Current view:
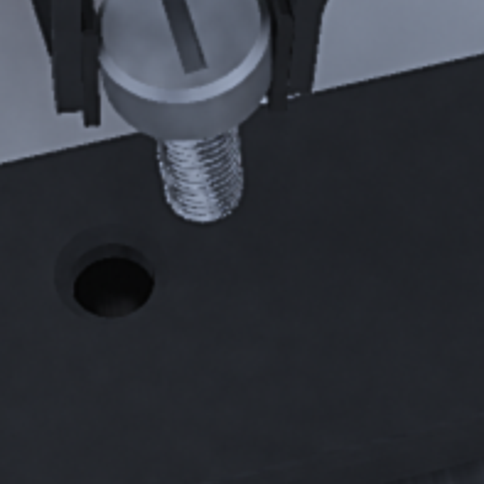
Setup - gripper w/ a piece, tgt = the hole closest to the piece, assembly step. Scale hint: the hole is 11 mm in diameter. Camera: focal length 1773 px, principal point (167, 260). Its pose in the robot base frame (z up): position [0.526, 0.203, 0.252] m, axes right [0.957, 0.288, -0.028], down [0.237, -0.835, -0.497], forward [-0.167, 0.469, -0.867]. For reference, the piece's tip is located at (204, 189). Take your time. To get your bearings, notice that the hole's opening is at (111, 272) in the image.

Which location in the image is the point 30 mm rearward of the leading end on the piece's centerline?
(185, 56)
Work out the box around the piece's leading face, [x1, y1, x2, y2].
[166, 156, 242, 222]
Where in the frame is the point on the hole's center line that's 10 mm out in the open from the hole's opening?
(106, 233)
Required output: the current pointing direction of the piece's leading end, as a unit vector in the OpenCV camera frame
[0.09, 0.45, 0.89]
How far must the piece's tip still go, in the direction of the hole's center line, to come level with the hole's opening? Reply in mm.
10.4 mm
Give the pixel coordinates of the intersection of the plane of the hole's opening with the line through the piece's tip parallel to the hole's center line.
(205, 231)
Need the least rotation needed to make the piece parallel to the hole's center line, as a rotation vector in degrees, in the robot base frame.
[-4, 3, 0]
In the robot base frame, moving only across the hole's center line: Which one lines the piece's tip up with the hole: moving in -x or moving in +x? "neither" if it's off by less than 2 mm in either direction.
-x
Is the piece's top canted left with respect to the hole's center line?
yes
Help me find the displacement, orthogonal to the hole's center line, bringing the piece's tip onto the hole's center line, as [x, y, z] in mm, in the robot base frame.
[-9.9, -9.2, 0.0]
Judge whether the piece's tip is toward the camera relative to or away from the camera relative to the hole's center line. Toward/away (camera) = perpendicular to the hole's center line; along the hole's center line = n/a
away
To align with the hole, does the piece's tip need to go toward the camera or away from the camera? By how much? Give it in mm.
toward, 5.2 mm
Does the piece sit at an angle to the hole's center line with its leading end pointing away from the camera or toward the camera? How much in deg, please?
away, 3 degrees
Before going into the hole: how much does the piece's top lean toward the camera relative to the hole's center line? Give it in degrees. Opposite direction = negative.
3
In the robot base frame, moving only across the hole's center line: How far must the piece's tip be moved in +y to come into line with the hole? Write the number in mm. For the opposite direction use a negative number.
-9.2
